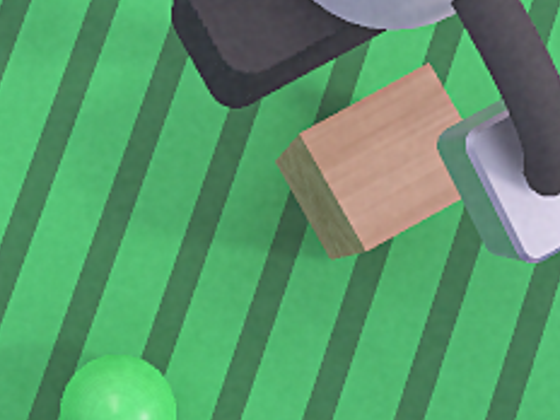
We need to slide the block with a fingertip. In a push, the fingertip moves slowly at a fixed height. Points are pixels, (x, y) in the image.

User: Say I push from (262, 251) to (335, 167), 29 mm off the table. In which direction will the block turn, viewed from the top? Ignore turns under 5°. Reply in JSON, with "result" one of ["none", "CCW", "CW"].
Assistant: {"result": "CW"}
